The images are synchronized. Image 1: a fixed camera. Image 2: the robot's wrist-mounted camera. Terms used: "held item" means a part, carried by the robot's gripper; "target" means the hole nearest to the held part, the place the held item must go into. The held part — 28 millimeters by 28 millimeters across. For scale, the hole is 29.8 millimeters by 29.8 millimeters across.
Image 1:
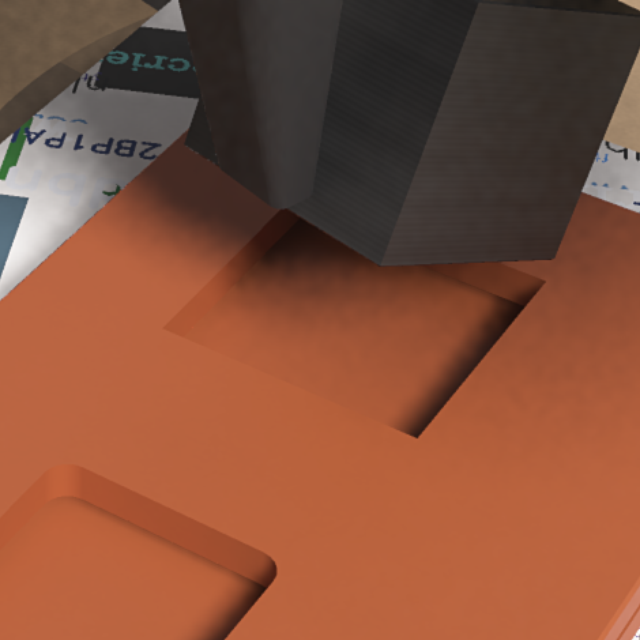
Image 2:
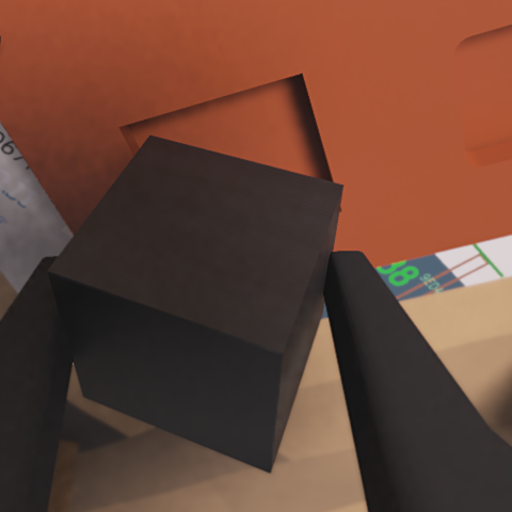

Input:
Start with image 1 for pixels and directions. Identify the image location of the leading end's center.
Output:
(369, 203)
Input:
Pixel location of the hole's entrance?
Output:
(356, 304)
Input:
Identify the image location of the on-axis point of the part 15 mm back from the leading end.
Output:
(420, 65)
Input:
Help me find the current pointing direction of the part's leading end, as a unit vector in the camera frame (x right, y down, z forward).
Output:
[-0.28, 0.88, 0.38]
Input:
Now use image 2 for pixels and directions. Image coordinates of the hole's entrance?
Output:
(236, 171)
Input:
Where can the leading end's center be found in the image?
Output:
(241, 227)
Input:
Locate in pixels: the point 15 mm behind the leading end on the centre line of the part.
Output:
(202, 305)
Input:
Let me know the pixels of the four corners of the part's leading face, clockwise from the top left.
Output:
(150, 134), (344, 183), (323, 312), (163, 260)
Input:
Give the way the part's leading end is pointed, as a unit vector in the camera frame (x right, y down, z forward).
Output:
[0.38, -0.60, 0.71]
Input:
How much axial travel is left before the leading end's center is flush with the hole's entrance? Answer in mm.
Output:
13 mm
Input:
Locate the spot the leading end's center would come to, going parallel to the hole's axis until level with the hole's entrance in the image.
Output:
(236, 171)
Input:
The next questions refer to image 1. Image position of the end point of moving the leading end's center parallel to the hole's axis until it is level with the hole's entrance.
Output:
(357, 304)
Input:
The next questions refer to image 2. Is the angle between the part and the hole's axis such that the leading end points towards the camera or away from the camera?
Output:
towards
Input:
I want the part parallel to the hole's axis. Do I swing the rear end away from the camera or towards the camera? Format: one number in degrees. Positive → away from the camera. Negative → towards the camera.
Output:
-2
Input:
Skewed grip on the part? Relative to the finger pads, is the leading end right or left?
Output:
right
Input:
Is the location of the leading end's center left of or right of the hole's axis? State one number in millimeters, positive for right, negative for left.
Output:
0
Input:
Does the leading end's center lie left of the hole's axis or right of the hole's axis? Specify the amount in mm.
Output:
0 mm
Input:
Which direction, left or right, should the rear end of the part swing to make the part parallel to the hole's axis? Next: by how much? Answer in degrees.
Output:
24° right
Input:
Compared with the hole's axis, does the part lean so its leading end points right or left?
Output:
right
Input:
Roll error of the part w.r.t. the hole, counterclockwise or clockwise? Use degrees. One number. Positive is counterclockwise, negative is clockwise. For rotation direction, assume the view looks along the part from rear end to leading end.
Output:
-18
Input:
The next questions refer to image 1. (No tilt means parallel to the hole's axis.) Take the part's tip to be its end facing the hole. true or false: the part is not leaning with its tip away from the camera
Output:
true
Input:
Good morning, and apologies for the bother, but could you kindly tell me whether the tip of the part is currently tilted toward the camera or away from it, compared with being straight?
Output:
Toward
